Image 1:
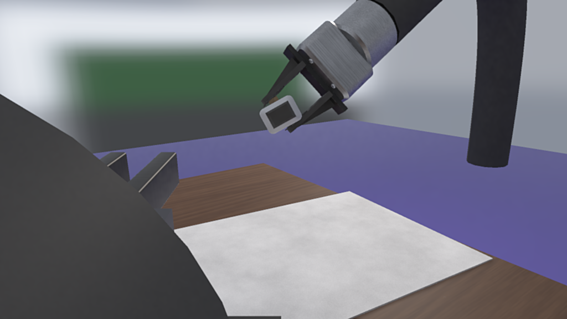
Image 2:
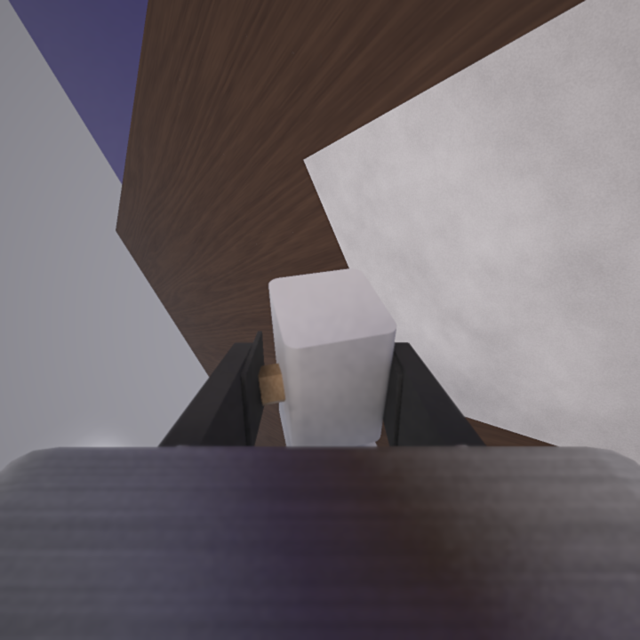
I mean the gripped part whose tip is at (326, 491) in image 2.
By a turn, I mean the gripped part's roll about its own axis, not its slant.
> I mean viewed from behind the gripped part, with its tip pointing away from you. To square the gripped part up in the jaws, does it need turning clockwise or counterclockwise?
clockwise

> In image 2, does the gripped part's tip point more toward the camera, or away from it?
away
